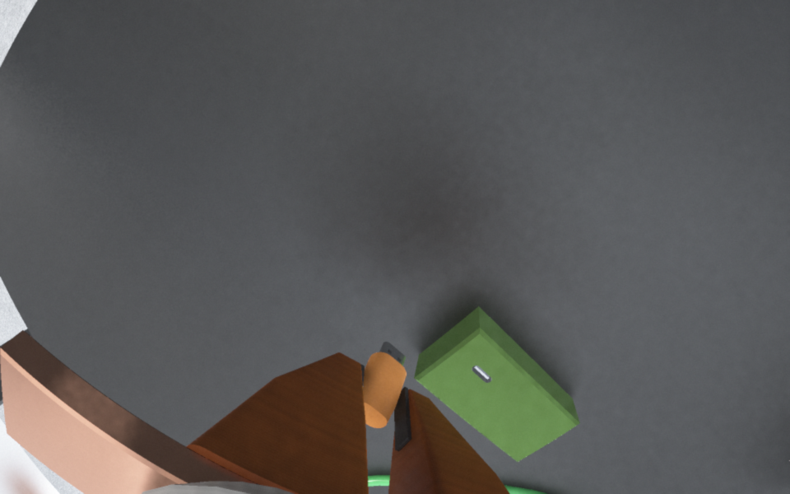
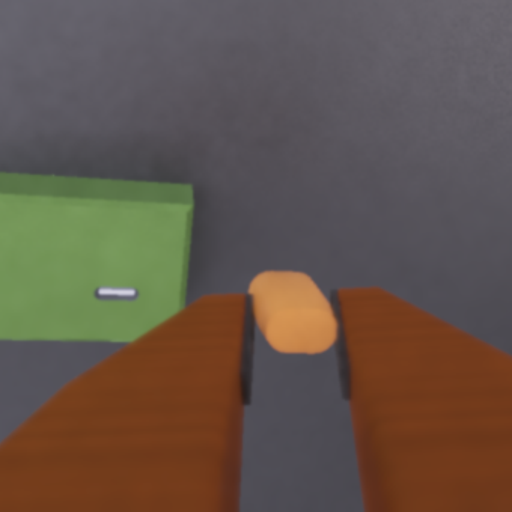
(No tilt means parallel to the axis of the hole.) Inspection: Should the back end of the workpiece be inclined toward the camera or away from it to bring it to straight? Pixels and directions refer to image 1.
The back end should be inclined 7° toward the camera.
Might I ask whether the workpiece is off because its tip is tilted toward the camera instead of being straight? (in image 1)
Yes
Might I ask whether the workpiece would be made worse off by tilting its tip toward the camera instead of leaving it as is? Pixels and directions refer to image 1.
Yes
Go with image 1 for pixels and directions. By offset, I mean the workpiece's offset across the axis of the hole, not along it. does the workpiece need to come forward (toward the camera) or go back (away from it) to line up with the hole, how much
back, 12 mm
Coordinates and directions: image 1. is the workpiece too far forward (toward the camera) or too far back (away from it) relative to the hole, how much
too far forward, 12 mm
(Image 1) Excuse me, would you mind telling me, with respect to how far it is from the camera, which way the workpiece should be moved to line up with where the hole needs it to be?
Farther from the camera
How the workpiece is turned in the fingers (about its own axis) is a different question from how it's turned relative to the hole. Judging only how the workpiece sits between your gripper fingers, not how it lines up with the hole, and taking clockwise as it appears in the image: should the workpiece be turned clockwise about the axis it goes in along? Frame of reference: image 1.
No
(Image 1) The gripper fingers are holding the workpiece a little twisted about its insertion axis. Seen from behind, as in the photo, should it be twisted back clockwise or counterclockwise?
Counterclockwise
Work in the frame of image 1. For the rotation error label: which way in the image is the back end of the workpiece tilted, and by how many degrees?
Left, 4°
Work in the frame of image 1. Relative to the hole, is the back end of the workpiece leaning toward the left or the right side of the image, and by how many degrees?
Toward the left side, 4 degrees
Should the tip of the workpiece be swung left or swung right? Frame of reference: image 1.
It should be swung left.
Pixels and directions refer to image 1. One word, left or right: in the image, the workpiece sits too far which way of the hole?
left
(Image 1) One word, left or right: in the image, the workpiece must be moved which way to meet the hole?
right
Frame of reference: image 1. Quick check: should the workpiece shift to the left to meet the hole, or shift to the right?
It should shift to the right.
